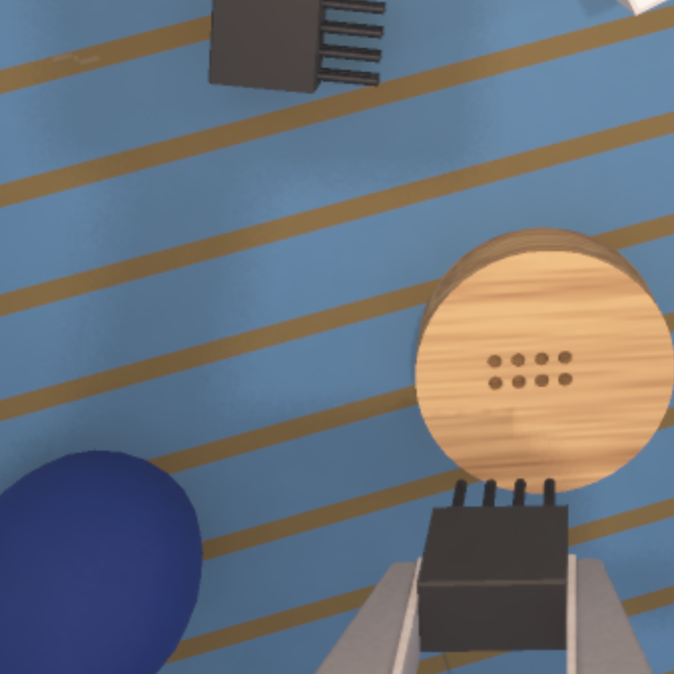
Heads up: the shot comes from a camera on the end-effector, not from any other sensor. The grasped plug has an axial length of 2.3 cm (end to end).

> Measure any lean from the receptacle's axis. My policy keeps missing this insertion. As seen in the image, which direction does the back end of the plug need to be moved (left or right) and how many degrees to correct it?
Right, 6 degrees

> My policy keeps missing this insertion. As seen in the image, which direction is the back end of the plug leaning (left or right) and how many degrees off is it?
Left, 6 degrees

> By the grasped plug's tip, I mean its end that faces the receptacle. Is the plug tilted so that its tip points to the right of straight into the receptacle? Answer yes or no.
yes

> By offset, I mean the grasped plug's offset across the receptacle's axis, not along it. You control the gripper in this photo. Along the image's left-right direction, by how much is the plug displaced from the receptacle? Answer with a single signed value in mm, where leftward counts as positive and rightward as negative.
+5 mm

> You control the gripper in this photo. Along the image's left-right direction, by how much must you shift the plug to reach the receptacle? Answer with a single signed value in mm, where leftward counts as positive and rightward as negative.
-5 mm
